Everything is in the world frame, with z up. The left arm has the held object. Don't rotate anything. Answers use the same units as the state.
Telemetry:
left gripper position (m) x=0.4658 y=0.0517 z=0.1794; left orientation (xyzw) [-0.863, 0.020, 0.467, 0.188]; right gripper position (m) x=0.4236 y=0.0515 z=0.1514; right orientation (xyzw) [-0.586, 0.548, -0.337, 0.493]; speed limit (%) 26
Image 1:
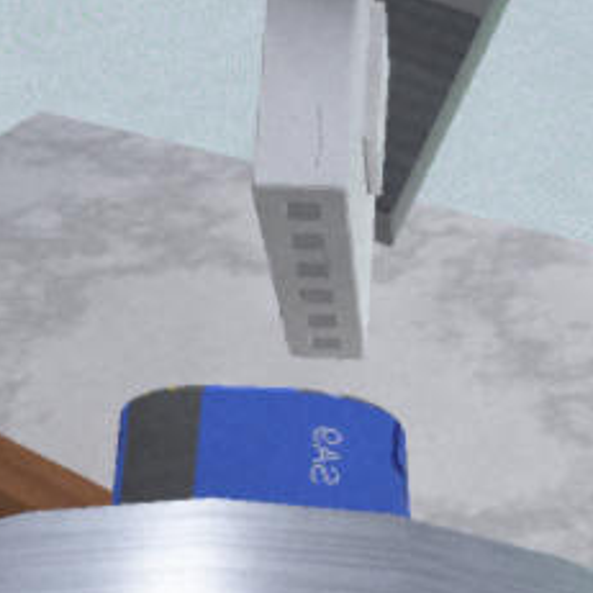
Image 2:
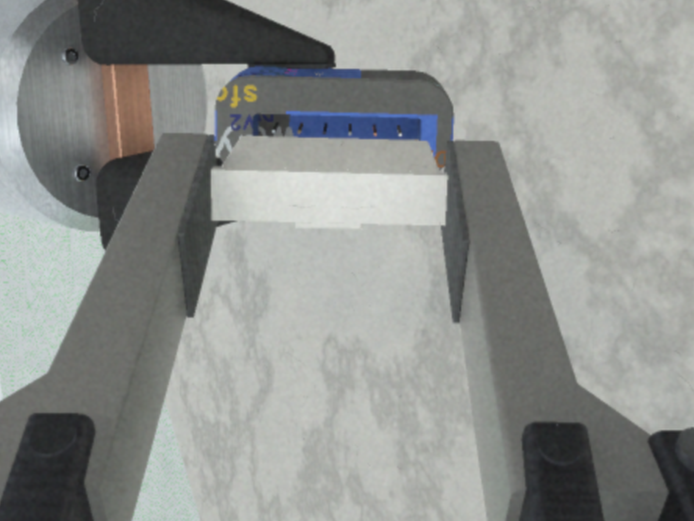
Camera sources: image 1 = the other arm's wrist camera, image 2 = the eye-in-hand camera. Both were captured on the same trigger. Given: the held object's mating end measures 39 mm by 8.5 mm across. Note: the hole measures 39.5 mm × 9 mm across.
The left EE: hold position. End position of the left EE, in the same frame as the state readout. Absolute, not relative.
x=0.4658 y=0.0517 z=0.1794
